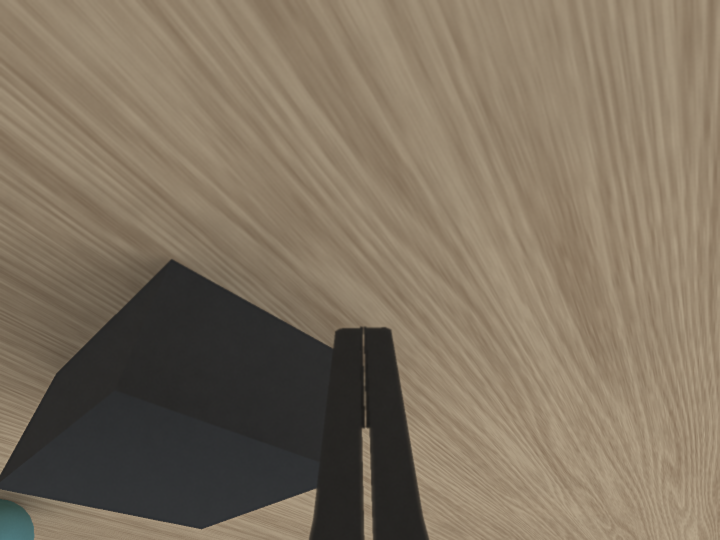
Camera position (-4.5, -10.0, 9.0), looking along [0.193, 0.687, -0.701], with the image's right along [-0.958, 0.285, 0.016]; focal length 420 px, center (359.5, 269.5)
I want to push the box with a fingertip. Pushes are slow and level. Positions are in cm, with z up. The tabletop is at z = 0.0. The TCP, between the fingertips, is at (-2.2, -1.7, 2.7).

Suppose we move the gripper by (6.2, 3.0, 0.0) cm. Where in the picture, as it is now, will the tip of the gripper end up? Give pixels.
(208, 418)

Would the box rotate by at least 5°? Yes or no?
No
